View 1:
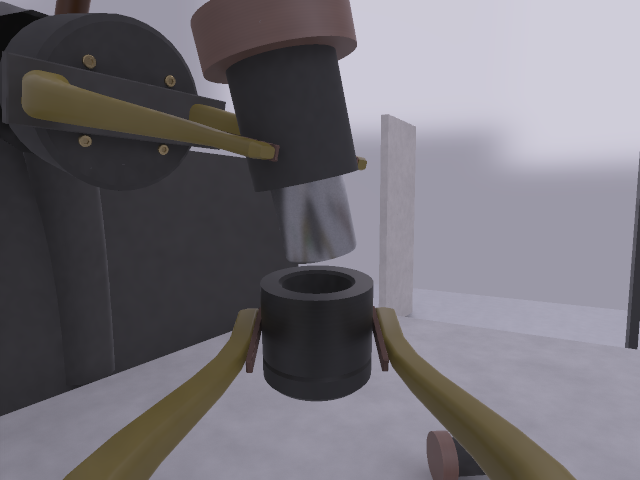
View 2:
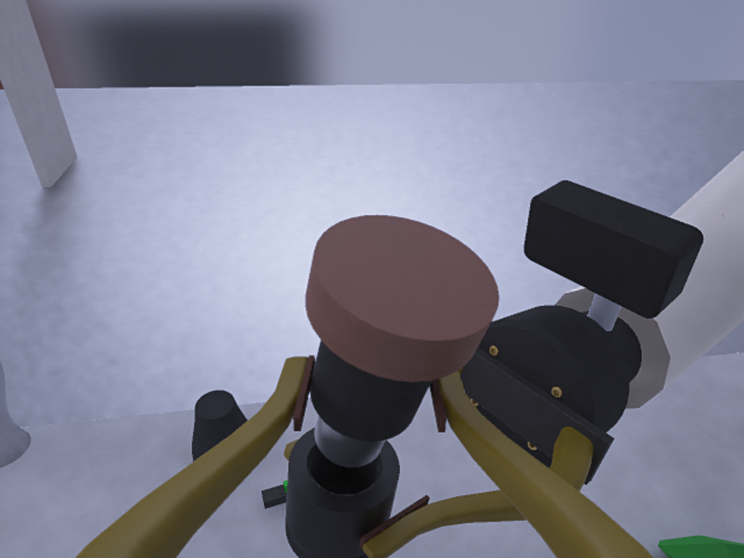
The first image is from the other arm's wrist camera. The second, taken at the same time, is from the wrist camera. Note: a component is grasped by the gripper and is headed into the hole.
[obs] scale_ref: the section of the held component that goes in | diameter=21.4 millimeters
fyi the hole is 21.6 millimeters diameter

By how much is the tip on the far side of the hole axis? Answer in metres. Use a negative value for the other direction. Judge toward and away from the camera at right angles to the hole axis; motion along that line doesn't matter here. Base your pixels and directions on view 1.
-0.0017

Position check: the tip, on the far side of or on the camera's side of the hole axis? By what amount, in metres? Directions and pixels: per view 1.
camera's side, 0.0017 m

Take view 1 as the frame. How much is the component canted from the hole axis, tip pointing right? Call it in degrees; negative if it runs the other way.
12

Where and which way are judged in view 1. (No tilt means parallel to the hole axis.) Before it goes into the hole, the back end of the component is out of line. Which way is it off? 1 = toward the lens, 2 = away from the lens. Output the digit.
2

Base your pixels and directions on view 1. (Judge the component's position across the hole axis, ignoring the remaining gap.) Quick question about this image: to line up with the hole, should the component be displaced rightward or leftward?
It should be displaced leftward.

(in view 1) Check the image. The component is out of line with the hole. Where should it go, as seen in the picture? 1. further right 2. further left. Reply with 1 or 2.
2

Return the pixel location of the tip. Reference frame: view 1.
(322, 253)

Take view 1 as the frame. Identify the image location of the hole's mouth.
(316, 280)

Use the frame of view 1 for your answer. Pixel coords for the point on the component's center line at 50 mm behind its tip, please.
(284, 79)

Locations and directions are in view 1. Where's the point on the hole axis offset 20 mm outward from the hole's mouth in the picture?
(316, 216)

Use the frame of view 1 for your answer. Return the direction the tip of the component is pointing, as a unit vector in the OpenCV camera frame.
[0.20, 0.96, 0.20]

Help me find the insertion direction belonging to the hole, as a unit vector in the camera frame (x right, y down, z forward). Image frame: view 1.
[0.00, 0.97, 0.24]

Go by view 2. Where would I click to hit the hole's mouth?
(344, 462)

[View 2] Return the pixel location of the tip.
(348, 436)

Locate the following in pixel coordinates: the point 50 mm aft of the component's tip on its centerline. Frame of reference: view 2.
(389, 322)

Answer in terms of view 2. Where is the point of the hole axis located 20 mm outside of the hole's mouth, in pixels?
(351, 415)

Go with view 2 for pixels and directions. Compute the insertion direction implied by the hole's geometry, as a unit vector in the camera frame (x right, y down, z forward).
[-0.13, 0.86, 0.50]

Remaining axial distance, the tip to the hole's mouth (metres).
0.0091 m

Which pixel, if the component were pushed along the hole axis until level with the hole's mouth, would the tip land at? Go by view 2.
(345, 457)

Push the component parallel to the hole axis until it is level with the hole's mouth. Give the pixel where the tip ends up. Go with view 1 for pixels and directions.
(322, 282)
